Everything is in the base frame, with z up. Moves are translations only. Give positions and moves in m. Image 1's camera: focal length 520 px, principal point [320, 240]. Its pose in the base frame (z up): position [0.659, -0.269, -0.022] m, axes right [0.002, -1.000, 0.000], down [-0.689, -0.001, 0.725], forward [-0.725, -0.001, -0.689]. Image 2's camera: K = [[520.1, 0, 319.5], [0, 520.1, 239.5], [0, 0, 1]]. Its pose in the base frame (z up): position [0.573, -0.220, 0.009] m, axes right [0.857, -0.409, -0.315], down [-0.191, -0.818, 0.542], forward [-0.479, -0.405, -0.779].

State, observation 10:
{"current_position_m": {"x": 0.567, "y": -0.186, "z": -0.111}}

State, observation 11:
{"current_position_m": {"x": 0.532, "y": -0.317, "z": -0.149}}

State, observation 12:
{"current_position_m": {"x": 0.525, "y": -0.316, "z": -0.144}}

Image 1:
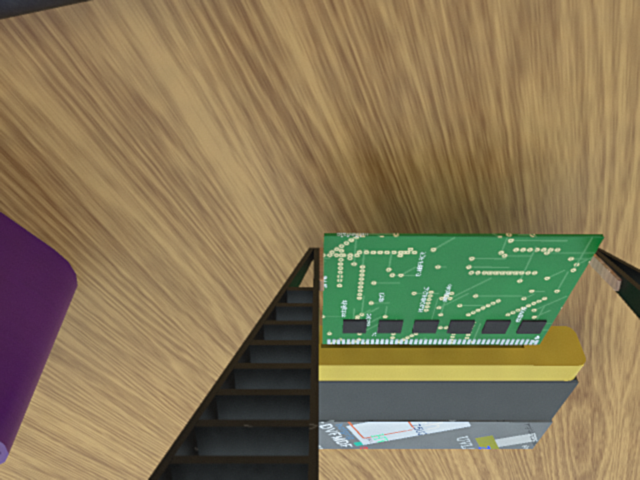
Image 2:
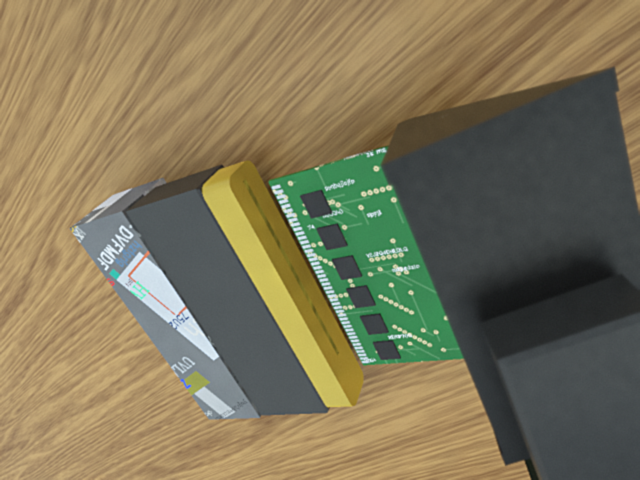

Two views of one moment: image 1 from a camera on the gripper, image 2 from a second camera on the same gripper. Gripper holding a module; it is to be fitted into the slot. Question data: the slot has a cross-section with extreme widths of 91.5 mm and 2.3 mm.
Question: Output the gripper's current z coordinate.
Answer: -0.144

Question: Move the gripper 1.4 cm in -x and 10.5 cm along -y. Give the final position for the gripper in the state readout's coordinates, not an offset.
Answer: {"x": 0.511, "y": -0.421, "z": -0.144}
